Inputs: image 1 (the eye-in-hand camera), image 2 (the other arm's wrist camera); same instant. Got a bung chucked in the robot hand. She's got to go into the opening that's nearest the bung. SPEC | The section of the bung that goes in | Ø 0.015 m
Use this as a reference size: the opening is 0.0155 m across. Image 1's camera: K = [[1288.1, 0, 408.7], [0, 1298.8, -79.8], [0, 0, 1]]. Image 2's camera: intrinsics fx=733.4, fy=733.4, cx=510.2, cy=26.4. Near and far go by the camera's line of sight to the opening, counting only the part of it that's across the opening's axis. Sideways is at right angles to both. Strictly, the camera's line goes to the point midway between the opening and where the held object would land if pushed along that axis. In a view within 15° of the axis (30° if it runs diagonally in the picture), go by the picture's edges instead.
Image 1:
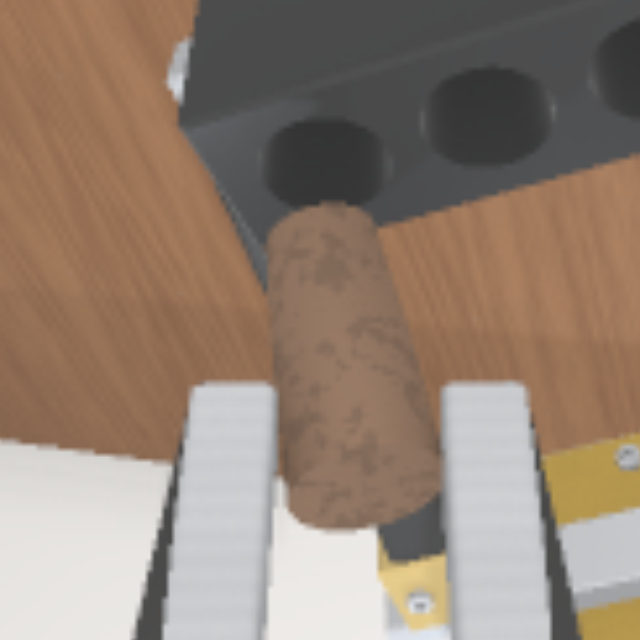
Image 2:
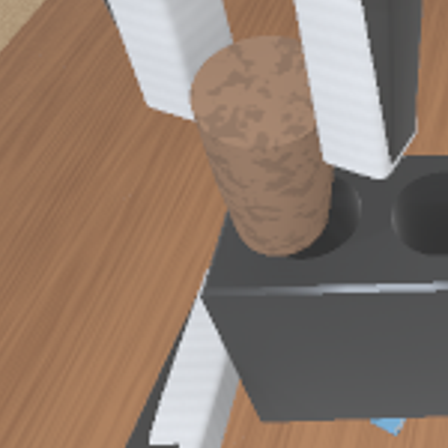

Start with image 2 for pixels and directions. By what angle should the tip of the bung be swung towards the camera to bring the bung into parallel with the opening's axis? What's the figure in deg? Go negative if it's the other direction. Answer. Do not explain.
10.5

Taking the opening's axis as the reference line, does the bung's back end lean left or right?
Right

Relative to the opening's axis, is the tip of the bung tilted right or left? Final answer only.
Left

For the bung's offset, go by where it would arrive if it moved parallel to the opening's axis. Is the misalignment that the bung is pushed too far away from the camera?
No
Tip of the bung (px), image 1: (321, 240)
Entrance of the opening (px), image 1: (325, 166)
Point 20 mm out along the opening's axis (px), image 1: (319, 307)
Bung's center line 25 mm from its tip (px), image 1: (359, 444)
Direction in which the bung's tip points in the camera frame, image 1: [-0.20, -0.62, 0.75]
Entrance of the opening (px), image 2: (310, 214)
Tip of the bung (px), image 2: (282, 213)
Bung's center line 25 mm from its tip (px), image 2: (268, 112)
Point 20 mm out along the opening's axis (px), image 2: (287, 126)
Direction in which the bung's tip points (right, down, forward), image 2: [-0.16, 0.66, 0.73]
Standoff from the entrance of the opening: 6.7 mm
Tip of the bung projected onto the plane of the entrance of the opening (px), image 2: (291, 240)
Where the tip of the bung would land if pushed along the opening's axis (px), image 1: (323, 196)
